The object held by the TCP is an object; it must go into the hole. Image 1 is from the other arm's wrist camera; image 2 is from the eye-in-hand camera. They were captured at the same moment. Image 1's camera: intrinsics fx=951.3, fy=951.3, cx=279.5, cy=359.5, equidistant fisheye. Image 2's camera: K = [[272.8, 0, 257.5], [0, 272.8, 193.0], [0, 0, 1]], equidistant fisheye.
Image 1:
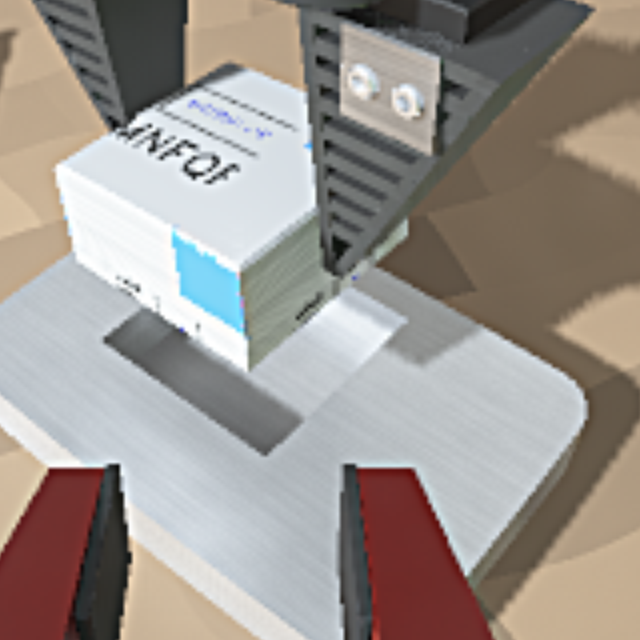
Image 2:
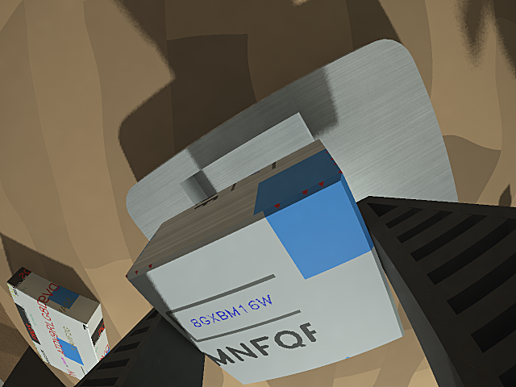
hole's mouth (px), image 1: (254, 329)
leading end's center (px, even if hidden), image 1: (242, 249)
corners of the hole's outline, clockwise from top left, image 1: (100, 340), (246, 227), (408, 319), (265, 457)
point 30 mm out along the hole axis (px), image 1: (250, 238)
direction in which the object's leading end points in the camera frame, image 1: [0.04, 0.67, 0.74]
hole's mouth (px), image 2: (271, 206)
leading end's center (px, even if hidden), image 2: (278, 252)
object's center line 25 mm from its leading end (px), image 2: (277, 313)
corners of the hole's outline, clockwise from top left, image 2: (179, 183), (298, 112), (357, 226), (250, 277)
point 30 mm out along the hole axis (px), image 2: (273, 248)
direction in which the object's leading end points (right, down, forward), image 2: [0.06, -0.40, 0.92]
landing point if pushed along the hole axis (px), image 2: (275, 211)
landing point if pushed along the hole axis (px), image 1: (246, 336)
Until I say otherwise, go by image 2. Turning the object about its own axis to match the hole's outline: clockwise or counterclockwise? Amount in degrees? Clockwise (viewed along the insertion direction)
counterclockwise, 0.9°
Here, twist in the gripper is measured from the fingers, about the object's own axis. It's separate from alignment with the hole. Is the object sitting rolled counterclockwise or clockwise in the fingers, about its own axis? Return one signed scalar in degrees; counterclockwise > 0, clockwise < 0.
-0.9
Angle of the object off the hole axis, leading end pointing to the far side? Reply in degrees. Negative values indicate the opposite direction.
-1.1
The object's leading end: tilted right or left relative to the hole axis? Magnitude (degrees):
right, 1.9°
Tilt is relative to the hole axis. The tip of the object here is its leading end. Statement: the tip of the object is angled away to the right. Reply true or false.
true
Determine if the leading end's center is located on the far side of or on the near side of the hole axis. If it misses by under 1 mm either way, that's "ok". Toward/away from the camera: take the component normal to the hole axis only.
far side
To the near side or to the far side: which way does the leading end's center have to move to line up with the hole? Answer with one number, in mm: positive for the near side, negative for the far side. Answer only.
3
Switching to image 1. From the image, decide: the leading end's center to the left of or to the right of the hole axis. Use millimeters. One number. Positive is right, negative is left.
-2
